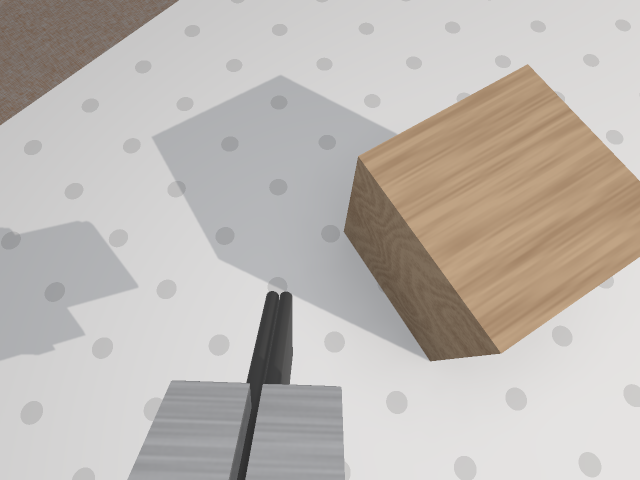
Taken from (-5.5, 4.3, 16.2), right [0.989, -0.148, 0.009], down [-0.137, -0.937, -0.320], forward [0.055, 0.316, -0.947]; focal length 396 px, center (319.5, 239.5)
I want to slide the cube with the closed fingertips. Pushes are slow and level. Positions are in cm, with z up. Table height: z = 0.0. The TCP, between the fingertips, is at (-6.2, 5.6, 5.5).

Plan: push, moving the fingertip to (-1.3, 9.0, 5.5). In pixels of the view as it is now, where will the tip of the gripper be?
(432, 189)

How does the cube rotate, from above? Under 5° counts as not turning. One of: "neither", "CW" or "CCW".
CW
